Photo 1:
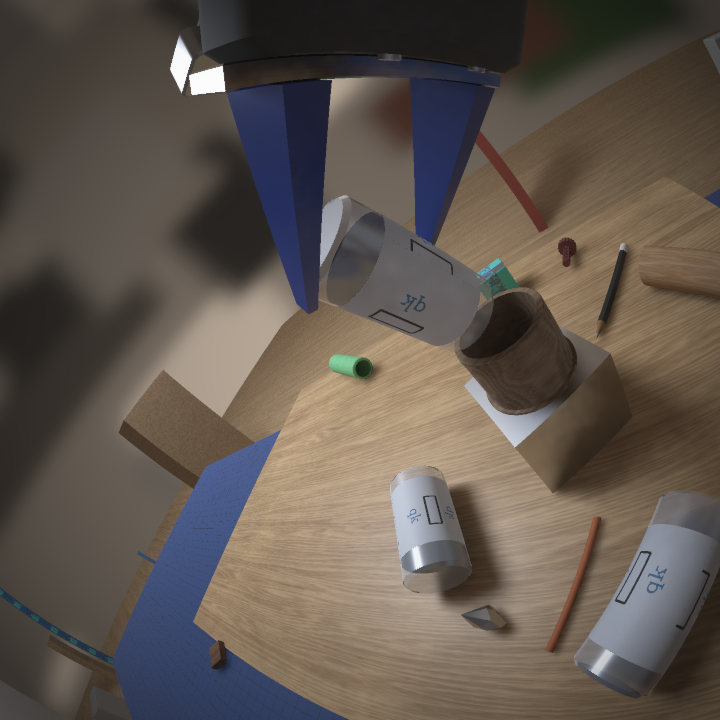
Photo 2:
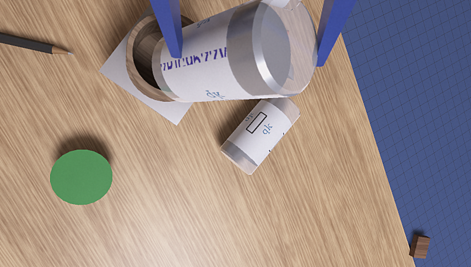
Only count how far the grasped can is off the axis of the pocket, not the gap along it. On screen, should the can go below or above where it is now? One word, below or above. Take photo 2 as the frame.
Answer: above
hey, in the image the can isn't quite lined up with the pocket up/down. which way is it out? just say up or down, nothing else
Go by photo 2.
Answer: down
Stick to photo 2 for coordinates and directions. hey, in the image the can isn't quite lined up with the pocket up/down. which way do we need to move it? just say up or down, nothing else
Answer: up
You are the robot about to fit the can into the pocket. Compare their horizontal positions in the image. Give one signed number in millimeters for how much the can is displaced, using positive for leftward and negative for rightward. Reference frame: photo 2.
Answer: -4.6 mm
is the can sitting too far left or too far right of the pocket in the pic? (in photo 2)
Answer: too far right
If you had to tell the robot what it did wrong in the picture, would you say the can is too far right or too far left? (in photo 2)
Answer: I'd say it's too far right.
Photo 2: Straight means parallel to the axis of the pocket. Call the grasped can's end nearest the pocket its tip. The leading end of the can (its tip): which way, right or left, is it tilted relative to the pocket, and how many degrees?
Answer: Left, 25°
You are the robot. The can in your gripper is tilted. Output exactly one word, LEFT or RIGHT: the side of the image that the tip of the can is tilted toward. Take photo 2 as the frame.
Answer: LEFT
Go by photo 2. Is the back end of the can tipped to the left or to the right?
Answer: right
